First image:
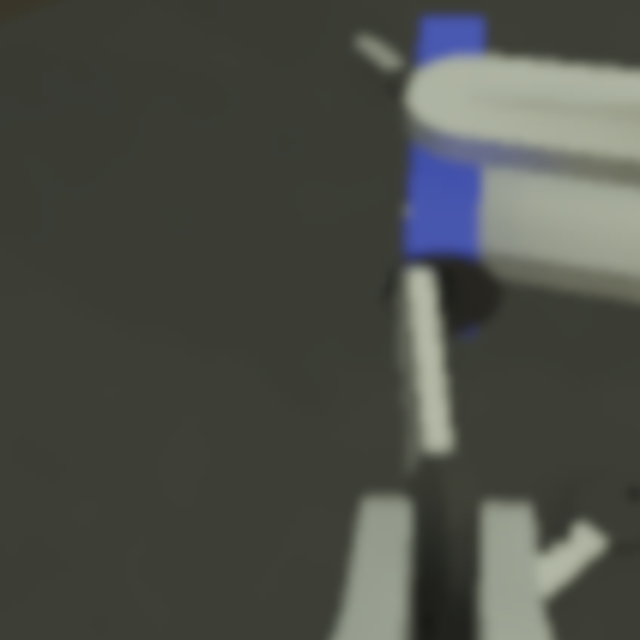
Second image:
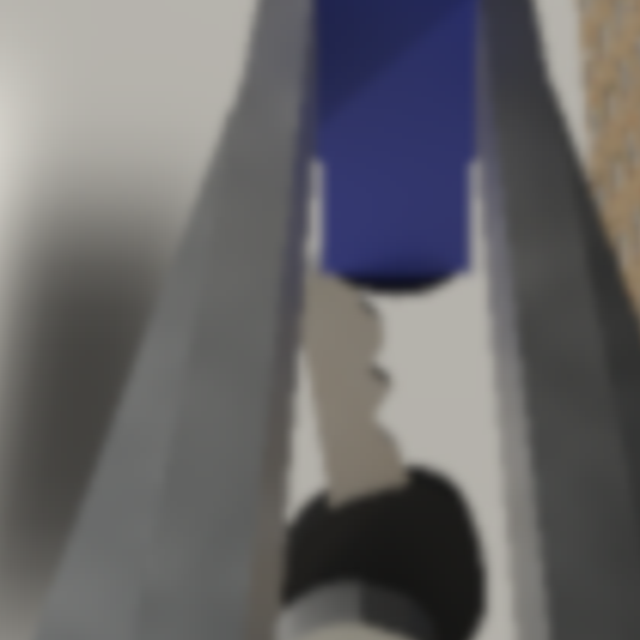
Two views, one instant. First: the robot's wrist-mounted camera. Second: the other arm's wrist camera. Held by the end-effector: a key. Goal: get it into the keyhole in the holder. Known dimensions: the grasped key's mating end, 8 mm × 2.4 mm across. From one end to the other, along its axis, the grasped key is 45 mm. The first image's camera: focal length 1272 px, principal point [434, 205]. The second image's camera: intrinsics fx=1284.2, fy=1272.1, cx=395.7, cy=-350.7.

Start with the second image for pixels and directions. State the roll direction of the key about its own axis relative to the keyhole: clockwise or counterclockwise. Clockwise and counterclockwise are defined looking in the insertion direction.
clockwise
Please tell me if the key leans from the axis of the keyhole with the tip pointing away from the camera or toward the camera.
away
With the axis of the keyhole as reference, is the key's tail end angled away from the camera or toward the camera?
toward
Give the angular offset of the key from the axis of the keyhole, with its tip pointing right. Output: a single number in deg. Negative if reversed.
-9
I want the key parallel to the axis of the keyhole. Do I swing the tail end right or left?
left
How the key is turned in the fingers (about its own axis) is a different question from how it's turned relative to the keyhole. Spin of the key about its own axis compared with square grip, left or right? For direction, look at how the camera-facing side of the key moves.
right
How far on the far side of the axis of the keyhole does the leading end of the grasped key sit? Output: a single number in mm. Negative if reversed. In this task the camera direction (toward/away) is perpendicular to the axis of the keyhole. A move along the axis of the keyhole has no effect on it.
3.9
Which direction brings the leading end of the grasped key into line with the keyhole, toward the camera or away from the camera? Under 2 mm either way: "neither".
toward
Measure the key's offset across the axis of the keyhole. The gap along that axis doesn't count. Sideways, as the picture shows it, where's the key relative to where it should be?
Too far left
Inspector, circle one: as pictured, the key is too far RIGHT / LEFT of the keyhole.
Left
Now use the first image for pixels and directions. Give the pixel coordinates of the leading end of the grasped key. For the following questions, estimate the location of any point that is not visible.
[410, 272]
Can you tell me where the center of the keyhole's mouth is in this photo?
[443, 293]
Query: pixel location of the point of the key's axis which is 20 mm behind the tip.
[425, 430]
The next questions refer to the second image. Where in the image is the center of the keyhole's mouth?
[396, 246]
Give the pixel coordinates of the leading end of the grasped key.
[328, 252]
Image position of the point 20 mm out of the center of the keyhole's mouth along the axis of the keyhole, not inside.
[396, 427]
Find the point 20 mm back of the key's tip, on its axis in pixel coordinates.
[360, 442]
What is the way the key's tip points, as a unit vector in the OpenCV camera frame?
[-0.15, -0.99, -0.07]
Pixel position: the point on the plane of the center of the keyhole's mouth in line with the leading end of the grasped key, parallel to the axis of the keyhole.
[328, 222]
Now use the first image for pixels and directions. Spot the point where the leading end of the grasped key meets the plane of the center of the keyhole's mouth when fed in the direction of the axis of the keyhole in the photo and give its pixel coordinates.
[411, 251]
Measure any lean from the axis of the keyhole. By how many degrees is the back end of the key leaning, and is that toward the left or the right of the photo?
7°, toward the right.
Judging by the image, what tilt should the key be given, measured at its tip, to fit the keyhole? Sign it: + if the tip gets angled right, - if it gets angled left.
7°
